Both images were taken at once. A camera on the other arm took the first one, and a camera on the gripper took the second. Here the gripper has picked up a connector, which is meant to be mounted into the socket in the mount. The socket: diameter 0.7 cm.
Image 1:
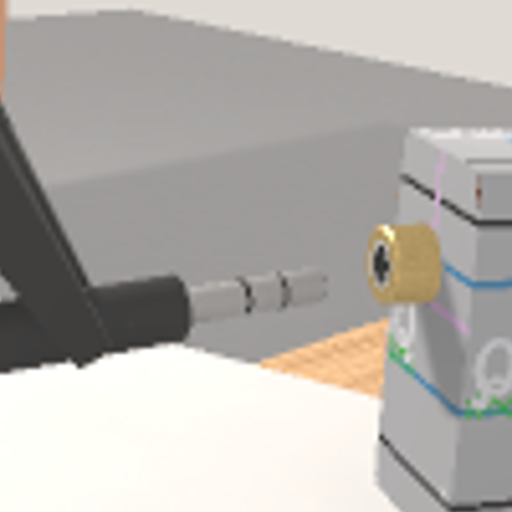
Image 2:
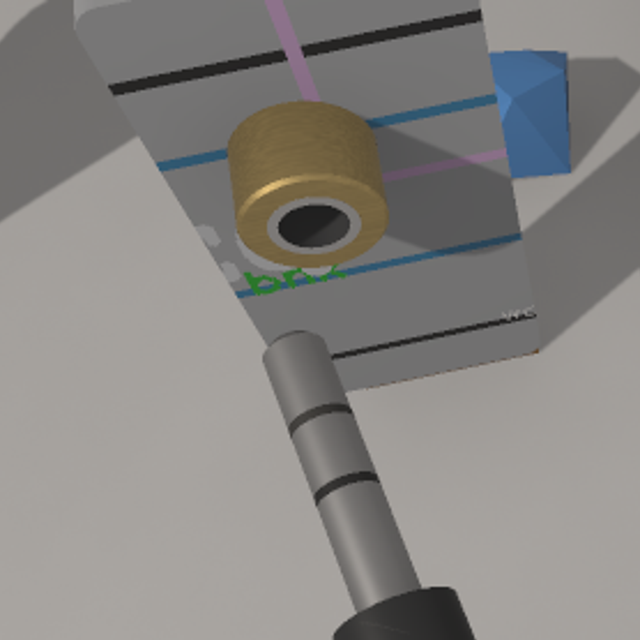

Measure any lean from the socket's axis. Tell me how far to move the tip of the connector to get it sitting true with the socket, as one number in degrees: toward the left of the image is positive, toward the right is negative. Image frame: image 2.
-11°

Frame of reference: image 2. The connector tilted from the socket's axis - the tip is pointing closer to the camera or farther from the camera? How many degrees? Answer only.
closer, 1°

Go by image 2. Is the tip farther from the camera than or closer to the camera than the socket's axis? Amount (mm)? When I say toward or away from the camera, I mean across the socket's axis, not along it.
farther, 5.8 mm

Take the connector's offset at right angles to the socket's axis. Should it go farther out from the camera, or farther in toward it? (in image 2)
Farther in toward the camera, 5.8 mm.

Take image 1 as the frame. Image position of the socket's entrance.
[380, 264]

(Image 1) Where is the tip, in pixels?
[322, 284]

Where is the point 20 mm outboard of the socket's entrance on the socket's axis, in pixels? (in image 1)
[278, 268]

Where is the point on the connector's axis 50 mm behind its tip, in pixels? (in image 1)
[69, 326]

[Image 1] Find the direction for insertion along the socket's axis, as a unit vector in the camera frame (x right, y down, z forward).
[0.93, 0.01, 0.37]

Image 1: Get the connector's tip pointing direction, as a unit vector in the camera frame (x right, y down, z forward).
[0.84, -0.08, 0.53]

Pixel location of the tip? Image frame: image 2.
[290, 343]

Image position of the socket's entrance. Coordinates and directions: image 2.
[314, 226]

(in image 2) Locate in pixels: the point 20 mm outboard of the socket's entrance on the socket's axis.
[341, 407]

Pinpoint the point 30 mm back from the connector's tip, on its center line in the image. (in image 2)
[395, 616]

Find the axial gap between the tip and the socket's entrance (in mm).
9.3 mm

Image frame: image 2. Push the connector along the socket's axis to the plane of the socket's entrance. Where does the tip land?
[280, 264]

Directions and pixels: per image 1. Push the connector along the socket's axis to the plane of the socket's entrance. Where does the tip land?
[368, 282]

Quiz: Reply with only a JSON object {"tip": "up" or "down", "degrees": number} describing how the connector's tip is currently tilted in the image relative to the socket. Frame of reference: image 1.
{"tip": "up", "degrees": 6}

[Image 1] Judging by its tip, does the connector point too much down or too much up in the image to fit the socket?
up
